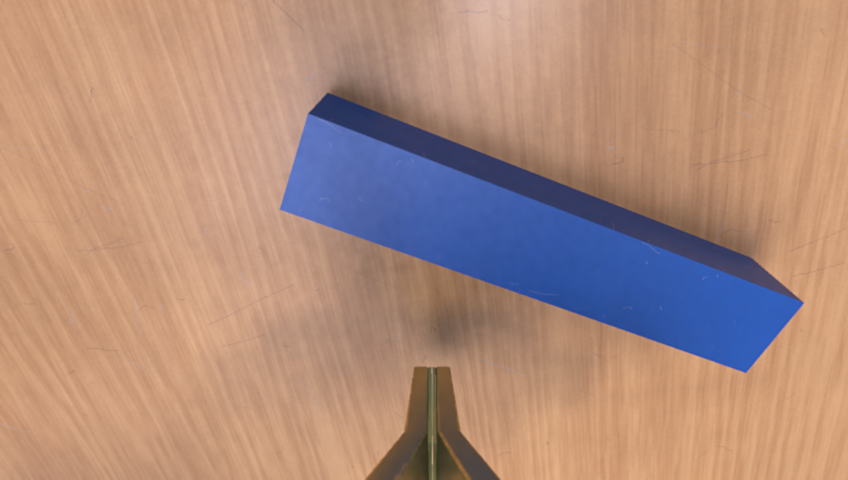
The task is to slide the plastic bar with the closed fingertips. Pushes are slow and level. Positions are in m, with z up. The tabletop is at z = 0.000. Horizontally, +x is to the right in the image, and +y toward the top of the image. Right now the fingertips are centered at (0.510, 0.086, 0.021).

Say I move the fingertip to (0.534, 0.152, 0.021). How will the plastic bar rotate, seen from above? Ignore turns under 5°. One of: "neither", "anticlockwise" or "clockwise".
clockwise

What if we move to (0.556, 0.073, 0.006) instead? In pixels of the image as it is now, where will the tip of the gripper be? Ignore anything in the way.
(560, 390)

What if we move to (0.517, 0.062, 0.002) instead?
(449, 406)

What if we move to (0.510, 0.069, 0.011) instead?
(431, 408)

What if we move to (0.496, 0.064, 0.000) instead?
(392, 398)
